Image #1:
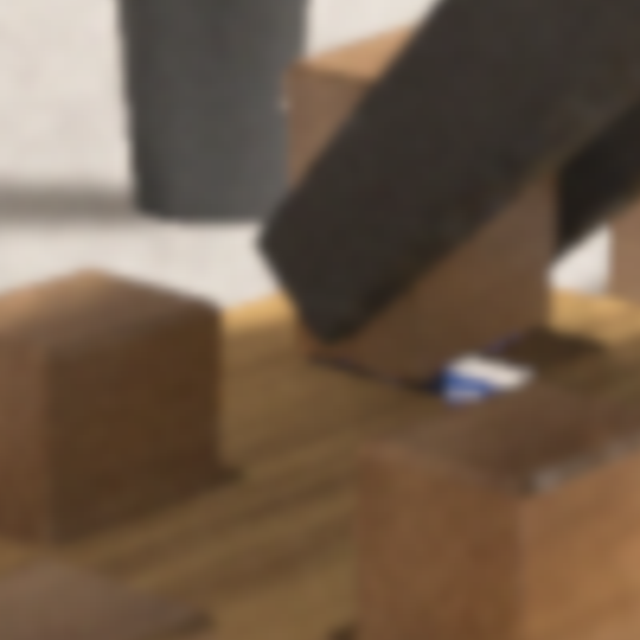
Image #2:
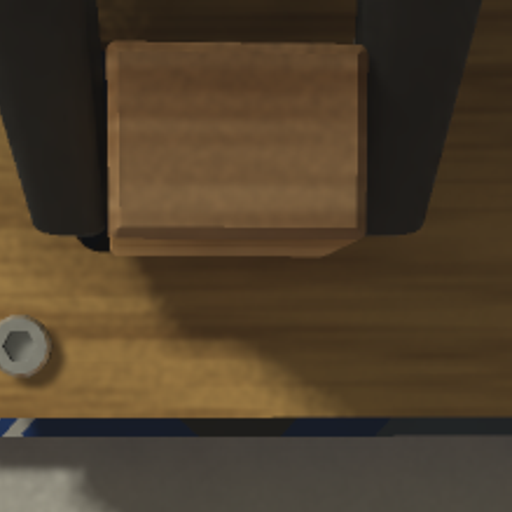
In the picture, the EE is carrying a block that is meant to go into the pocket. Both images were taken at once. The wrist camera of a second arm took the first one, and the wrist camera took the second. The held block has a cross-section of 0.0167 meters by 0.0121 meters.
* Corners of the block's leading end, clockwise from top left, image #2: (116, 98), (320, 100), (319, 248), (118, 247)

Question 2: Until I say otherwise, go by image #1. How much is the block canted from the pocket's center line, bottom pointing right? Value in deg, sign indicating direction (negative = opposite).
2

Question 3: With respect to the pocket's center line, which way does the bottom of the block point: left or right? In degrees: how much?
2 degrees right
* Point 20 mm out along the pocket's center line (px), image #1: (466, 87)
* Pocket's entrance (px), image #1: (458, 351)

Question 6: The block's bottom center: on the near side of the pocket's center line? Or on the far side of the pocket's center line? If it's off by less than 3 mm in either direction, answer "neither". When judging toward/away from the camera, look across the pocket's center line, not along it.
neither
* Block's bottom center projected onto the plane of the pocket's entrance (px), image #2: (219, 175)
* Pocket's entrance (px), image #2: (201, 147)
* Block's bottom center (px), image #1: (426, 339)
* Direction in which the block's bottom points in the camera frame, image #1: [0.01, 0.92, 0.40]
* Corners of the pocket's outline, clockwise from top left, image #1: (293, 359), (458, 304), (619, 343), (457, 402)
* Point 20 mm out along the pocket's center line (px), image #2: (192, 115)
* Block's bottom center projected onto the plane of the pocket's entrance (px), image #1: (425, 349)

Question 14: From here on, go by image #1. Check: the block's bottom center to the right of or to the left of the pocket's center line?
Left
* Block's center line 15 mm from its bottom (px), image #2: (231, 152)
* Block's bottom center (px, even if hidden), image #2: (219, 174)

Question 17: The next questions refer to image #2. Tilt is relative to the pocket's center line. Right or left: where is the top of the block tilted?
right

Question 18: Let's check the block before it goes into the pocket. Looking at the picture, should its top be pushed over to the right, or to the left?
Left

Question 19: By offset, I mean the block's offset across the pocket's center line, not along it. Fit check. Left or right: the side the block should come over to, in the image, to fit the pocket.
Left

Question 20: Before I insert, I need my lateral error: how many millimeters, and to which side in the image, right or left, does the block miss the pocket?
1 mm, right
